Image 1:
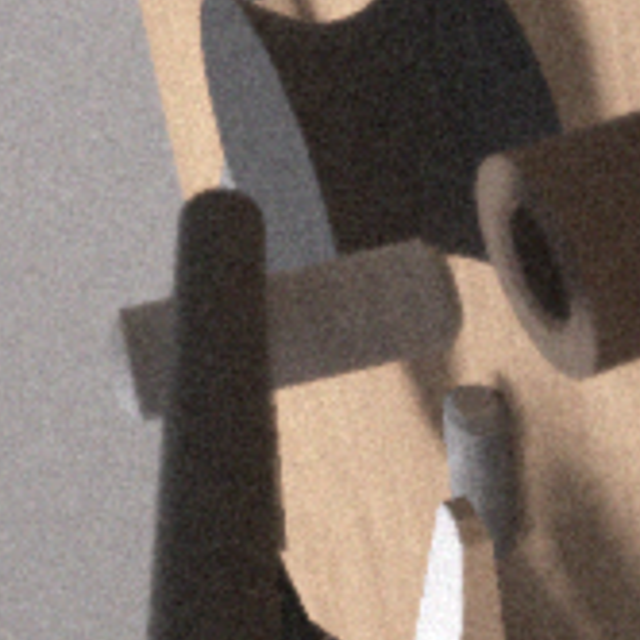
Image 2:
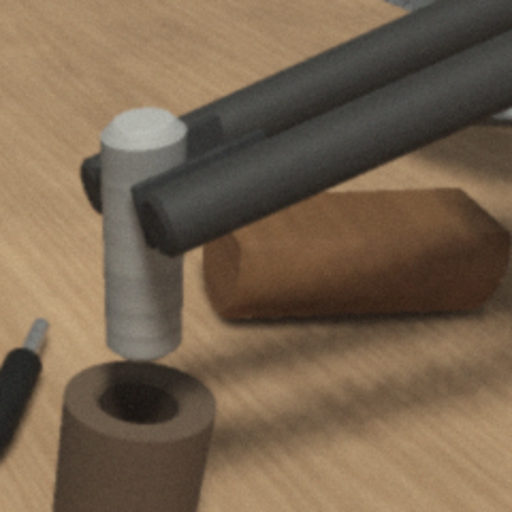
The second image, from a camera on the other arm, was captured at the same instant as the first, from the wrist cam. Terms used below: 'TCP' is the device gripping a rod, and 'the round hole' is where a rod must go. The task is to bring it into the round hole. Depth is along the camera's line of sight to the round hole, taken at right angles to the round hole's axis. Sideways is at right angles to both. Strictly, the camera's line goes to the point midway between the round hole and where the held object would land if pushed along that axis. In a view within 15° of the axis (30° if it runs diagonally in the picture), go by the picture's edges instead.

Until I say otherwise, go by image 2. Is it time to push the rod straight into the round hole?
Not yet. Swing the rod's tail end 7 deg right and 4 deg farther from the camera, pivoting on its tip. Then slide it straight in.
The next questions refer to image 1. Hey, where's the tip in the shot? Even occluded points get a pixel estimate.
(451, 289)
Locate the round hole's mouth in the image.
(532, 266)
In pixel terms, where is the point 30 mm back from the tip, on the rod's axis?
(182, 352)
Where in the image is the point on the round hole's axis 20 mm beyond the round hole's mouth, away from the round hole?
(363, 322)
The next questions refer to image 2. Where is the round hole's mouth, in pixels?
(139, 399)
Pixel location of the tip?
(143, 349)
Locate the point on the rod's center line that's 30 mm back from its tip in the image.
(143, 171)
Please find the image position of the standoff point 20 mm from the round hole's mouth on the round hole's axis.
(155, 289)
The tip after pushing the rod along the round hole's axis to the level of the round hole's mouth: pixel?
(136, 399)
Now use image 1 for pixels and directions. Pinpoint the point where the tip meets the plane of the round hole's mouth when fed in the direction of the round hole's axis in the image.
(530, 263)
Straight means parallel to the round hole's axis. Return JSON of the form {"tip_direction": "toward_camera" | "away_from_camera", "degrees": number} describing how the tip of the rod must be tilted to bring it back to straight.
{"tip_direction": "away_from_camera", "degrees": 6}
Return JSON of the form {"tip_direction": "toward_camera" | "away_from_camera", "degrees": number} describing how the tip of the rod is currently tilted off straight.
{"tip_direction": "toward_camera", "degrees": 6}
